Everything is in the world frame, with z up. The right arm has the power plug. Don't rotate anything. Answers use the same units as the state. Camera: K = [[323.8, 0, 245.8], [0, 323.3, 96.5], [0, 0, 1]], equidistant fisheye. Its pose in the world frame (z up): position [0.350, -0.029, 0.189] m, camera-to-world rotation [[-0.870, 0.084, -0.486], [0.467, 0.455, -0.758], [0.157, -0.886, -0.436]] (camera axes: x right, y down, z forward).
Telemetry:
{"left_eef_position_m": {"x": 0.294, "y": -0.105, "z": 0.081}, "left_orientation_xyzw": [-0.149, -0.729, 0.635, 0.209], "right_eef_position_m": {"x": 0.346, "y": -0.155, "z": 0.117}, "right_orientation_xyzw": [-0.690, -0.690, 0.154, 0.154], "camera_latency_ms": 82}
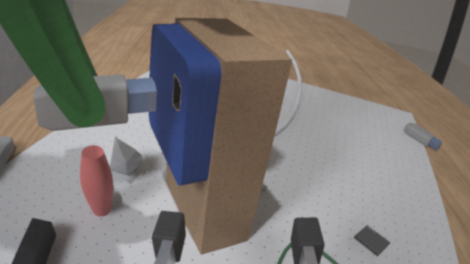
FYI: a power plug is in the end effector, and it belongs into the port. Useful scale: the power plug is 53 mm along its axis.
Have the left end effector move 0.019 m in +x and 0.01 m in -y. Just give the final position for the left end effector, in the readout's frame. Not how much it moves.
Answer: {"x": 0.313, "y": -0.115, "z": 0.081}
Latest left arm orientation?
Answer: [-0.149, -0.729, 0.635, 0.209]
